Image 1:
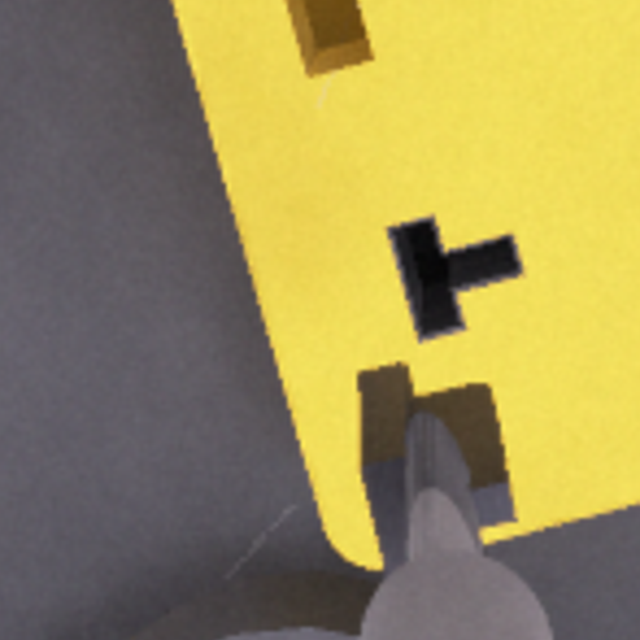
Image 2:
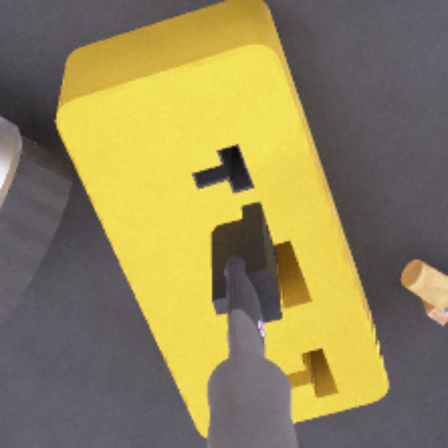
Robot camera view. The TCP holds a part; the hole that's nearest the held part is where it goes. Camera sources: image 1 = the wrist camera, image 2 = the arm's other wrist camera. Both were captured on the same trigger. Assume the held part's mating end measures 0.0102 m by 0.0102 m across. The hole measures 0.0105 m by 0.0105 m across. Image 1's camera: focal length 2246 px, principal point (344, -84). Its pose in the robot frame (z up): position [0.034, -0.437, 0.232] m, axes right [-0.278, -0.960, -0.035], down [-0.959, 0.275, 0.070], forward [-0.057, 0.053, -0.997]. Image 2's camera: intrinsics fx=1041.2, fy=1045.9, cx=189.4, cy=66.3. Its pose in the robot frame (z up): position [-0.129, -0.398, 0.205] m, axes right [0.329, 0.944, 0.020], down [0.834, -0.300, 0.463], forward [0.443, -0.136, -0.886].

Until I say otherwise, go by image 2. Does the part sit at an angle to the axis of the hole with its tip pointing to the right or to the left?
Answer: Right
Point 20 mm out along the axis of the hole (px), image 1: (464, 323)
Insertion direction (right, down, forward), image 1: [0.04, -0.07, 1.00]
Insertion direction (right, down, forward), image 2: [-0.02, -0.46, 0.89]
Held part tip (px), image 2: (240, 224)
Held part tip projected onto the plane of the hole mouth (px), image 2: (232, 150)
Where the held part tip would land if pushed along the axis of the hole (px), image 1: (431, 327)
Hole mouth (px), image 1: (460, 269)
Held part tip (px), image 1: (432, 405)
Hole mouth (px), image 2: (220, 173)
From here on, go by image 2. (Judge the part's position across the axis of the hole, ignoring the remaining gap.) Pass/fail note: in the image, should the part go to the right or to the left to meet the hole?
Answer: To the left
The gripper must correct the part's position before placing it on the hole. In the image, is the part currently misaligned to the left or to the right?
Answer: To the right
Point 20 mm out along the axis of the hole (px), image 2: (225, 232)
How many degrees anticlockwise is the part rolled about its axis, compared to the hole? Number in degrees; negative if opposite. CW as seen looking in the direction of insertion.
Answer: -2.4
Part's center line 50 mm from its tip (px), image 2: (250, 420)
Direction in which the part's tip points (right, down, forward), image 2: [0.01, -0.40, 0.91]
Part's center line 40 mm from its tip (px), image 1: (454, 623)
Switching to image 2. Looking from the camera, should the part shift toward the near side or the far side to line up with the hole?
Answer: Far side
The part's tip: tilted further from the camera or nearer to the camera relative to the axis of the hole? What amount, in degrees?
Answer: Further, 3.9°
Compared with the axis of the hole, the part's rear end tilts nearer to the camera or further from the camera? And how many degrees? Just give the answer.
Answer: Nearer, 3.9°
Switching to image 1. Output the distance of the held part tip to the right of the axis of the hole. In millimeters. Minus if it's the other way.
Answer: -2.7
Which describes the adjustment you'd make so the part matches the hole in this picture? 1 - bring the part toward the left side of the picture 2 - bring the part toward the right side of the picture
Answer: 2
